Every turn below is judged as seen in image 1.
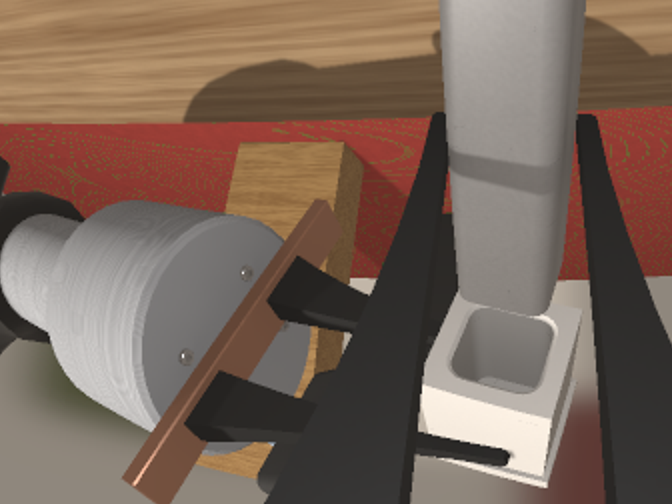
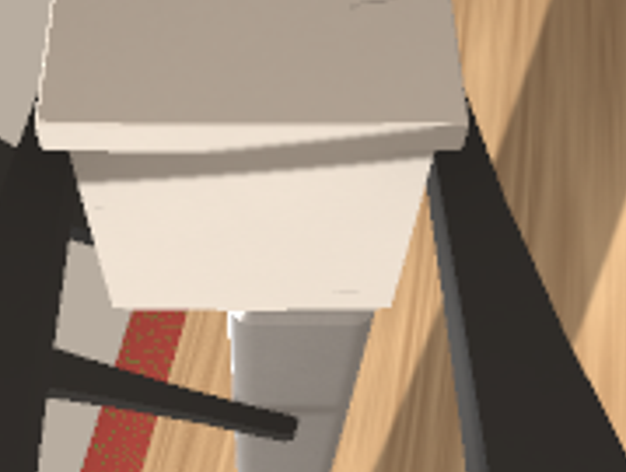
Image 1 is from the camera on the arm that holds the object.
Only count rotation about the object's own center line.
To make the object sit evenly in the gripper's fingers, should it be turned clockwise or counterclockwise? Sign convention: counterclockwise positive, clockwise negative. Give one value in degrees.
15
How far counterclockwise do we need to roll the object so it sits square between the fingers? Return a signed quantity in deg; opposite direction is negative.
15
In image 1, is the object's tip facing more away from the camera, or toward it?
away
